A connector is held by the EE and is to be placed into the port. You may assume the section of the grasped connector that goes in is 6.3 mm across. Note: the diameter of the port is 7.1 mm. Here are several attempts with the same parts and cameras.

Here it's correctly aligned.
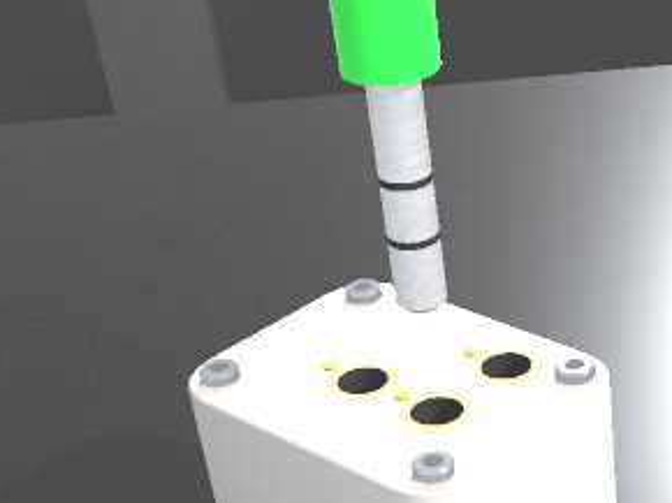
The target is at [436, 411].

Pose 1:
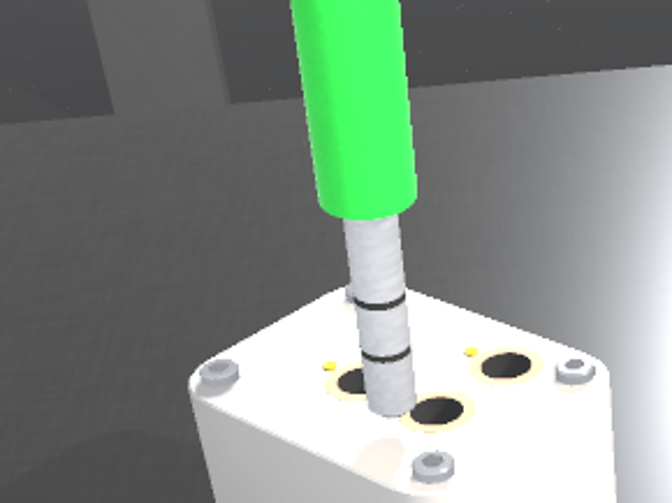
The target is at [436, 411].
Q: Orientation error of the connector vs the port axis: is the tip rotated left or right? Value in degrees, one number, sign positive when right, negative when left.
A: -2
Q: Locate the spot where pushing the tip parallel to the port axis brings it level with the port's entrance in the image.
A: [395, 424]
